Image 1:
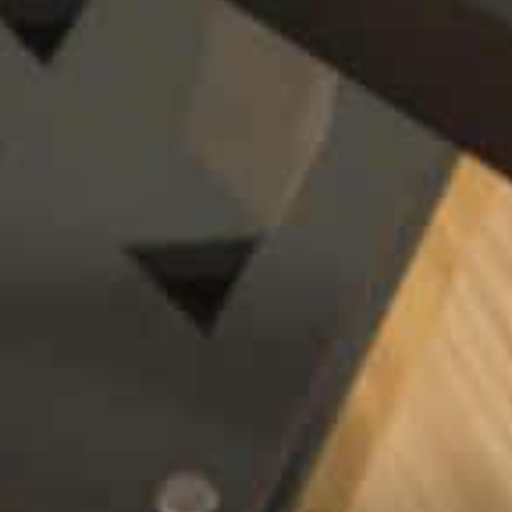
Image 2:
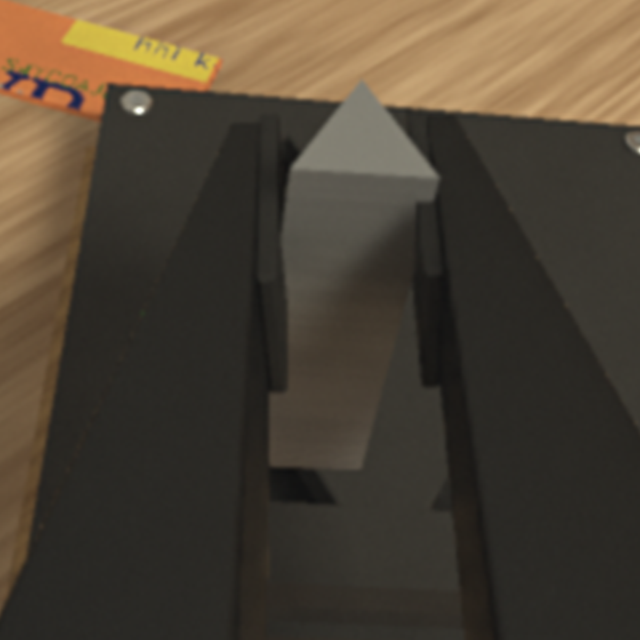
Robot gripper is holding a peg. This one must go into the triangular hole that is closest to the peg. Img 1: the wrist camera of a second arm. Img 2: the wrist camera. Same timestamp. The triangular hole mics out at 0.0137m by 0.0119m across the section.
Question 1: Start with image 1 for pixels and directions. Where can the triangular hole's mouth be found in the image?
(195, 271)
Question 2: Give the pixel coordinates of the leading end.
(261, 171)
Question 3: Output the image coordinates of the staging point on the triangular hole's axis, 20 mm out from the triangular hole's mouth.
(206, 132)
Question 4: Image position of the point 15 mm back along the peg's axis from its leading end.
(286, 67)
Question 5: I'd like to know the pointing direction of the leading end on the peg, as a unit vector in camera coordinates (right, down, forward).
[-0.08, 0.67, 0.74]
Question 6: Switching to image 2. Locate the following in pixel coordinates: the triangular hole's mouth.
(284, 472)
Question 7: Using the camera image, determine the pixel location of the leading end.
(305, 437)
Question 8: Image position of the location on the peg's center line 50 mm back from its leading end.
(357, 172)
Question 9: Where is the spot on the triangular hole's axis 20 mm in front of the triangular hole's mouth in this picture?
(302, 381)
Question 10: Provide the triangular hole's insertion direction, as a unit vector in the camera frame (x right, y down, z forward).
[-0.12, 0.76, 0.64]
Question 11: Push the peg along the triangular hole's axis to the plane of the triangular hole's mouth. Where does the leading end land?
(291, 510)
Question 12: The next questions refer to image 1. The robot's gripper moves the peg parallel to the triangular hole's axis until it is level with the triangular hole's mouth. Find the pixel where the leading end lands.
(250, 283)
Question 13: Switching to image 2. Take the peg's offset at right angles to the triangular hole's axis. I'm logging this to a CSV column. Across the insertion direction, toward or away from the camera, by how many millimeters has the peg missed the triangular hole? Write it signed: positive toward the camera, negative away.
5
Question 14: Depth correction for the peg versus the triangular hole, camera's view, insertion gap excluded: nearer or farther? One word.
farther
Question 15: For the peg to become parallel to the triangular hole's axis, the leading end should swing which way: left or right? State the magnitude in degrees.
0°
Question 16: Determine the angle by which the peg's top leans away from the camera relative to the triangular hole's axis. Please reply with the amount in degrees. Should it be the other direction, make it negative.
-6
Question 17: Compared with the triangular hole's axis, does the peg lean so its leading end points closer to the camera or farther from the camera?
farther
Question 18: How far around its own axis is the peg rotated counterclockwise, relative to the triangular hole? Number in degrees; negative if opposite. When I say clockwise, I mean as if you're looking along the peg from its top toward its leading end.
0
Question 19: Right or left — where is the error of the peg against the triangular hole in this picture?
Right
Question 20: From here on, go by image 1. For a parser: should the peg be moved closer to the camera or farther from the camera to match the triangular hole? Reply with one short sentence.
It should be moved farther from the camera.
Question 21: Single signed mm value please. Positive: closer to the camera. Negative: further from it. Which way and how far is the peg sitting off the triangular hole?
1
